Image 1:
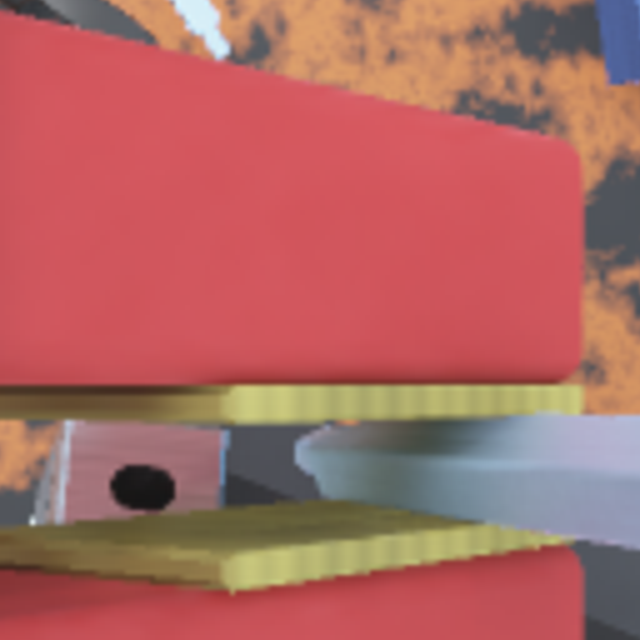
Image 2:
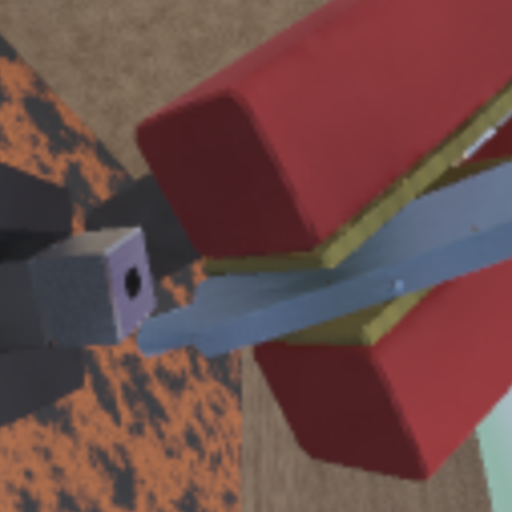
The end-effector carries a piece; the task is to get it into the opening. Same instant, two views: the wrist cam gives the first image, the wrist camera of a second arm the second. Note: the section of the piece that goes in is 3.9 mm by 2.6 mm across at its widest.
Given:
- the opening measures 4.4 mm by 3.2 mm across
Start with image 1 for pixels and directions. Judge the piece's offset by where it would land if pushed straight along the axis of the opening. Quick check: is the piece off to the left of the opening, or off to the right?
It's off to the right.
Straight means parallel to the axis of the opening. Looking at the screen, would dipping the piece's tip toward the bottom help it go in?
Yes
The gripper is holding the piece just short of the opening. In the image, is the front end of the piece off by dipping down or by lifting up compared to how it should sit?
up
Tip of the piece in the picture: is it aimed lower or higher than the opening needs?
higher
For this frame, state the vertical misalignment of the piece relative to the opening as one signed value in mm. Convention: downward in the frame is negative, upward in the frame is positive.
+2.2 mm
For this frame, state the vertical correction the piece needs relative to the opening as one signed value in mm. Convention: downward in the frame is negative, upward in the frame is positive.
-2.2 mm
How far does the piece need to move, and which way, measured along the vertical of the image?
2.2 mm toward the bottom
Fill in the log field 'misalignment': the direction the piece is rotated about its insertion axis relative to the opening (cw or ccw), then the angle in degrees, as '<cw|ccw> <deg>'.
ccw 30.1
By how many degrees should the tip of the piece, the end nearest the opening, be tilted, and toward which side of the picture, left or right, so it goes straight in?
8.5° to the right
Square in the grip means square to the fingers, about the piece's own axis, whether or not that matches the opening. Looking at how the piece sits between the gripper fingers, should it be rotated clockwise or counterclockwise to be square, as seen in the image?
Clockwise
